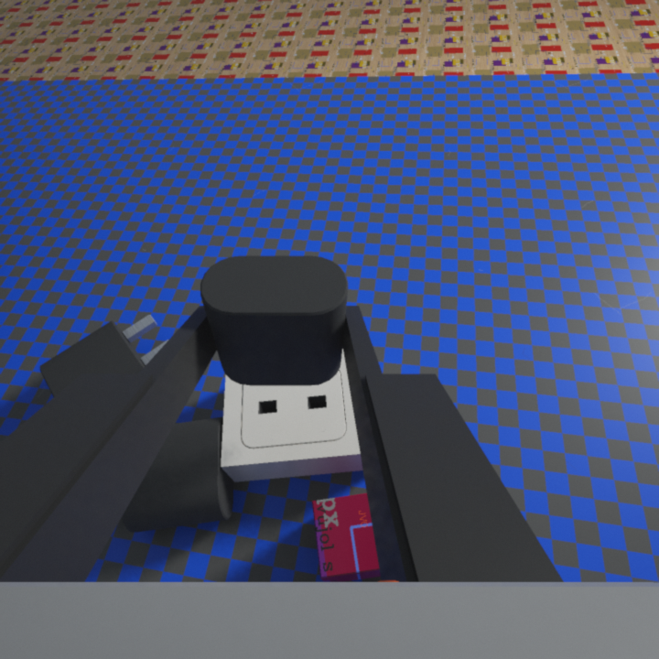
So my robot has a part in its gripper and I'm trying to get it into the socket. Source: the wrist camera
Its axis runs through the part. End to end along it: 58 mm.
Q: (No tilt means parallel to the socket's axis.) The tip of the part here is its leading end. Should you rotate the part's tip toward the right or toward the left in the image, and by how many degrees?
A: Toward the right, 7°
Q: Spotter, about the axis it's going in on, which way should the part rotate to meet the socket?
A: Counterclockwise
